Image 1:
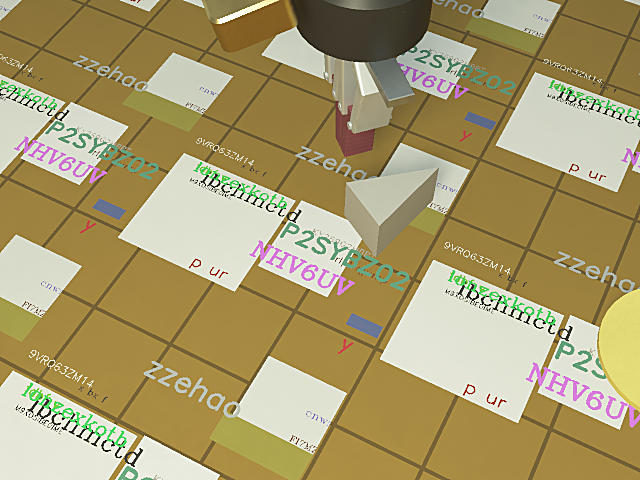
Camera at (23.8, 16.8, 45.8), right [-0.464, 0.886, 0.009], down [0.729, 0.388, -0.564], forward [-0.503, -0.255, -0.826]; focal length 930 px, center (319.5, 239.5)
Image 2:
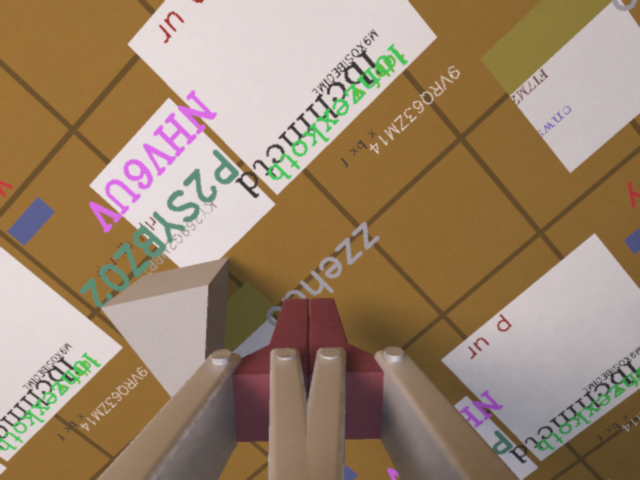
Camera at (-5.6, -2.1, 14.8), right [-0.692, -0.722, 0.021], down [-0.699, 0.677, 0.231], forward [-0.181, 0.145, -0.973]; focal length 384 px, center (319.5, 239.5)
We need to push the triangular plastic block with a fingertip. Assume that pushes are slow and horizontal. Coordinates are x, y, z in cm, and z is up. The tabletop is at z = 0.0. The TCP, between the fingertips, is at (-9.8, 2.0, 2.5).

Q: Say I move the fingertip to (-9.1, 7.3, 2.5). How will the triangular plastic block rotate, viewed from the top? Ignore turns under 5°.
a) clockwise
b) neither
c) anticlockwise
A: a

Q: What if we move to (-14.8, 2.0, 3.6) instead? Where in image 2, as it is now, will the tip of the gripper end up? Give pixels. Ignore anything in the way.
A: (410, 430)

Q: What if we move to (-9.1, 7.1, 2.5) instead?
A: (195, 401)
